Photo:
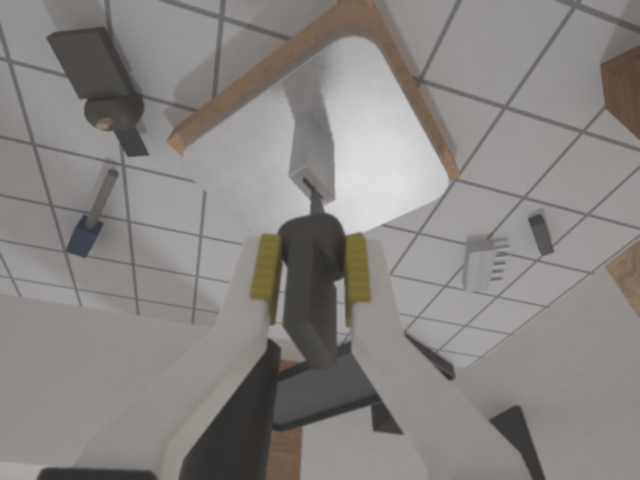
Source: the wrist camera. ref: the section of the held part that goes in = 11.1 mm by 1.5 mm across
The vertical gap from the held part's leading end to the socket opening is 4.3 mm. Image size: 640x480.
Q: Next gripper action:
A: Twist the held part 17° counterclockwise, as seen from its tail end. Shift the held part 1.9 mm left. Then guide it straight in.
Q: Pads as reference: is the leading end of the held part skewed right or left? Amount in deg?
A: 0°
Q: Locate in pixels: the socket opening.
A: (312, 188)
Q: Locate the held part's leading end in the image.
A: (317, 198)
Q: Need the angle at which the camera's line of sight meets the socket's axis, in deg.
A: 39°
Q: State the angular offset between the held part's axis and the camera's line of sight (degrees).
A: 38°
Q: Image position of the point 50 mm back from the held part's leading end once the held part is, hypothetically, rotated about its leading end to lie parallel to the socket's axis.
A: (313, 334)
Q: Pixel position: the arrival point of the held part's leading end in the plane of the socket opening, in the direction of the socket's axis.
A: (318, 189)
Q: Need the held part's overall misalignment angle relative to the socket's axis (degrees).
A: 2°
